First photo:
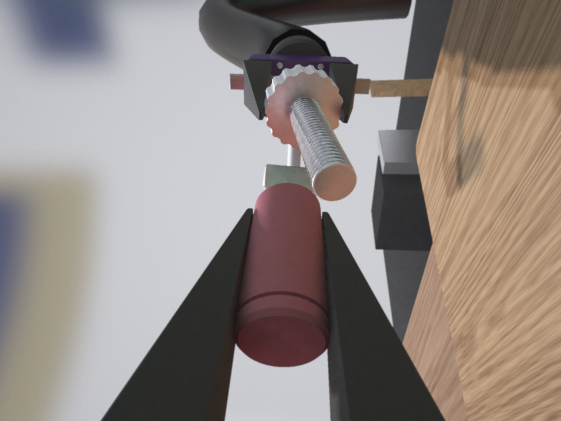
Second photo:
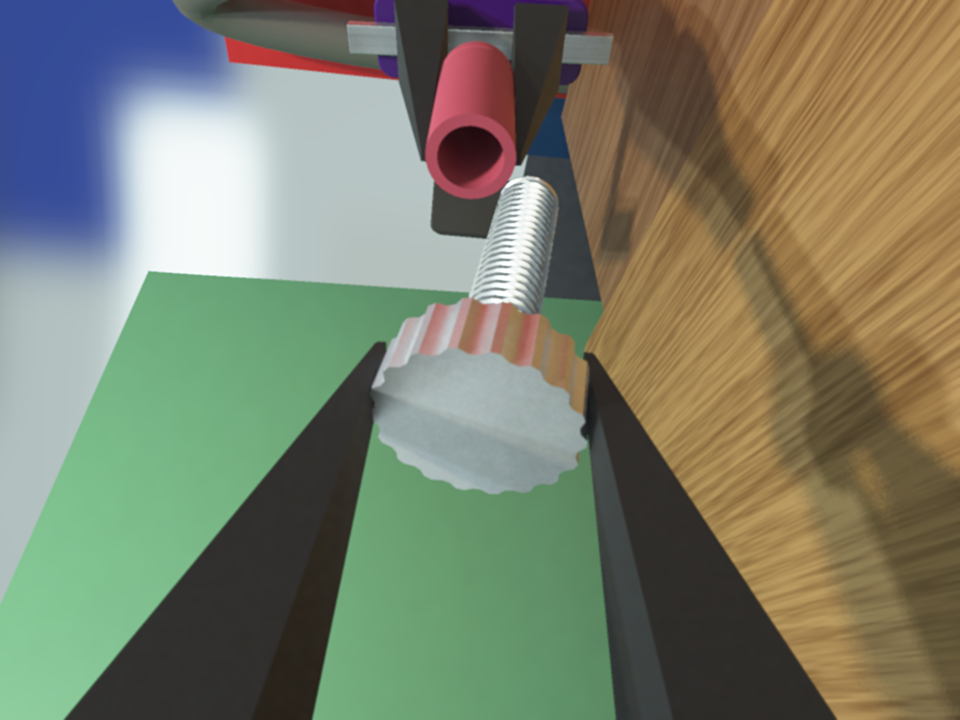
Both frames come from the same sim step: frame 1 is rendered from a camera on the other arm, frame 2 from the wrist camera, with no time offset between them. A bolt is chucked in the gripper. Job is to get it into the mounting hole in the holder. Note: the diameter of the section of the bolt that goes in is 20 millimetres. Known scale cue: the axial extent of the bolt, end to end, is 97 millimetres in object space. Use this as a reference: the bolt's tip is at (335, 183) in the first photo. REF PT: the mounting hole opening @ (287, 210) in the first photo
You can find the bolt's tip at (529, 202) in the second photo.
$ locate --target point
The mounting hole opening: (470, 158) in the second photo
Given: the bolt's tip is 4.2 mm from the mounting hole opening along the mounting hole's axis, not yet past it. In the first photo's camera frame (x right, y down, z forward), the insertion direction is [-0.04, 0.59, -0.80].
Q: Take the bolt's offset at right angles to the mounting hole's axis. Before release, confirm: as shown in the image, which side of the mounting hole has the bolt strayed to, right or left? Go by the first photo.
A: Right

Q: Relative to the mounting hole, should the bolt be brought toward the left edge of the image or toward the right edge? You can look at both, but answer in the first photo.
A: It should be brought toward the left edge.

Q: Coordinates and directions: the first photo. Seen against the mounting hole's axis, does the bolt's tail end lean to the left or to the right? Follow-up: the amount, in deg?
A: 9° left

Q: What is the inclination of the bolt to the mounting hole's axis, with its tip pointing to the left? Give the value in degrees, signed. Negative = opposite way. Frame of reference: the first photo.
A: -9

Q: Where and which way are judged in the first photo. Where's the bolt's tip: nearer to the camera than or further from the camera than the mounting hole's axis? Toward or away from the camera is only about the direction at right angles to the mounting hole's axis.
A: Nearer

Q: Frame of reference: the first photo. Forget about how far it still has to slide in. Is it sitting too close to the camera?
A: Yes
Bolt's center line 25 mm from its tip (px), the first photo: (323, 156)
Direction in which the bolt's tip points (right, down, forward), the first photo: [0.11, 0.59, -0.80]
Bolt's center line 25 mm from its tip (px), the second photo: (518, 245)
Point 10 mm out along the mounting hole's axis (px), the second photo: (469, 174)
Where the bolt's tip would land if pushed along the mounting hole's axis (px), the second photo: (528, 196)
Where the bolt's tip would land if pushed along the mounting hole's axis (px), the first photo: (335, 188)

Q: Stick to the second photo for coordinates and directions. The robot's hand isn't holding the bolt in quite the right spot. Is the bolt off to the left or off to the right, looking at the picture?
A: It's off to the right.

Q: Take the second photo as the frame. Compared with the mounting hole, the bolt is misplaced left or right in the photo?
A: Right

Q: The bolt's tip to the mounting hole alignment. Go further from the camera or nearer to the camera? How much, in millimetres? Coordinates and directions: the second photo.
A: 13.4 mm nearer

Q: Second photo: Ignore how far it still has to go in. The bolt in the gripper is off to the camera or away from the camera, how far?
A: Away from the camera, 13.4 mm.
